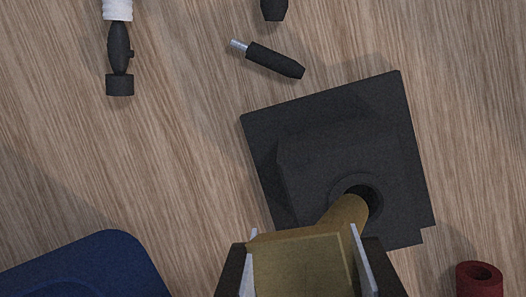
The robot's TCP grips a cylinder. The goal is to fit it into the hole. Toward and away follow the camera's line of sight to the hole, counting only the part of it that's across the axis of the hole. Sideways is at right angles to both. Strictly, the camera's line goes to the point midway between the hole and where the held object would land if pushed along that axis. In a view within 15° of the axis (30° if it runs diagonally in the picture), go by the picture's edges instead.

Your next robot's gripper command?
Swing the cylinder's tail end 12.2° to the right and 17.5° away from the viewer, pivoting on its tip. Shift the cylinder 4 mm to the right and 5 mm away from the viewer. Then slide it straight in.
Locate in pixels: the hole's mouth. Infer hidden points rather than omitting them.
(360, 204)
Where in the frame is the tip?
(351, 209)
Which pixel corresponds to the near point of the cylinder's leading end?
(347, 197)
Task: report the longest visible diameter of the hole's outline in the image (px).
39 px
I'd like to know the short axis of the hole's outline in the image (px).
36 px
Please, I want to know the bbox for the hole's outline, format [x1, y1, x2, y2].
[341, 186, 380, 221]
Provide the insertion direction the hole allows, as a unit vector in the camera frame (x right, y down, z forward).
[0.06, -0.21, 0.98]
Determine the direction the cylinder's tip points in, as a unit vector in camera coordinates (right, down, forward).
[0.36, -0.01, 0.93]
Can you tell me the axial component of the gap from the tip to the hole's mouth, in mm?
11 mm
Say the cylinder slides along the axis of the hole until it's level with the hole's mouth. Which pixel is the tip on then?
(347, 198)
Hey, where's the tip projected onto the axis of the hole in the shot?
(365, 215)
